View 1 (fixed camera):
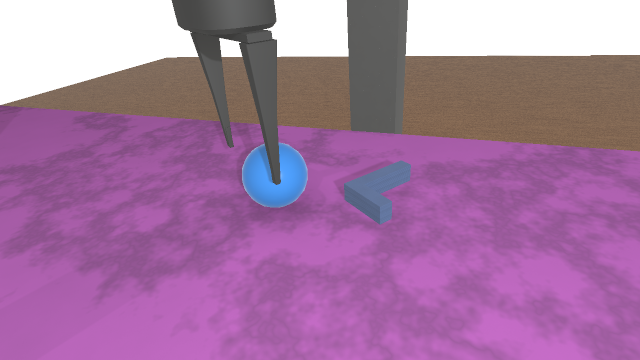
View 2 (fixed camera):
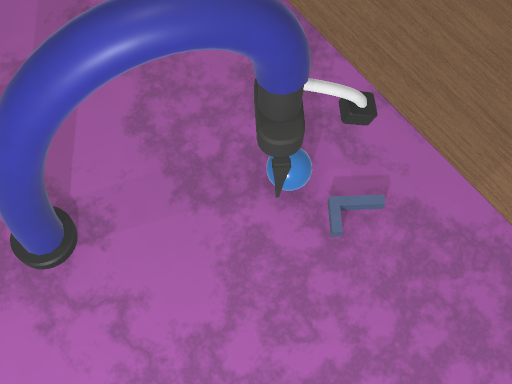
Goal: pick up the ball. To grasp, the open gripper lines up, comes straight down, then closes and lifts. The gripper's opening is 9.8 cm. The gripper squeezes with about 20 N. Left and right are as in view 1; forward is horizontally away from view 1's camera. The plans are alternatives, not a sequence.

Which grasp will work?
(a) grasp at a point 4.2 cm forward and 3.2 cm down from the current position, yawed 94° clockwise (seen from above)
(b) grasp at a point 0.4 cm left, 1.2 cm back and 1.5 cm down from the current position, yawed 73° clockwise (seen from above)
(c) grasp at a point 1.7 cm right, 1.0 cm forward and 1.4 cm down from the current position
(c)

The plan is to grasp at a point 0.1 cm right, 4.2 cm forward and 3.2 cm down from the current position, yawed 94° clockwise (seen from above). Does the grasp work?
No.

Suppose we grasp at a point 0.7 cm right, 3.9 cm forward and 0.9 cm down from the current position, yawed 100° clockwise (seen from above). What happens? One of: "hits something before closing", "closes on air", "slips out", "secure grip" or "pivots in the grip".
slips out
